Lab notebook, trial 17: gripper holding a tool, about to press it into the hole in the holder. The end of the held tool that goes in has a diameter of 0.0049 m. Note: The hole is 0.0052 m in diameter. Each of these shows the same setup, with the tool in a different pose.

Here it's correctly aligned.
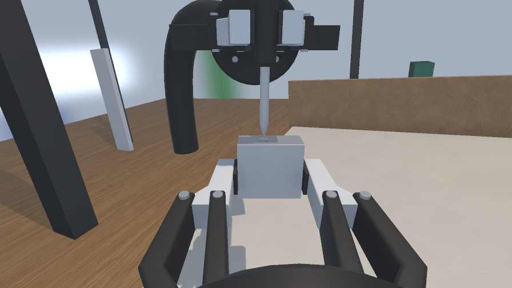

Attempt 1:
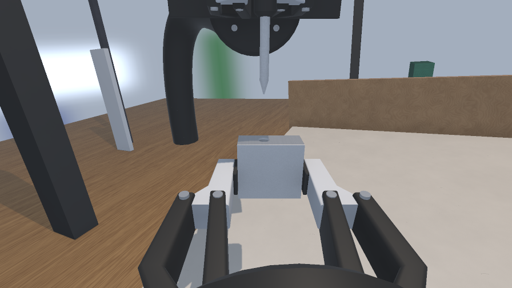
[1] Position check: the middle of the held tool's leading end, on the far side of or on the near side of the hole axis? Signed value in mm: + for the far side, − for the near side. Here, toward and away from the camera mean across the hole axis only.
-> 3.8
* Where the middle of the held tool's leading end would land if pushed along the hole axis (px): (263, 137)
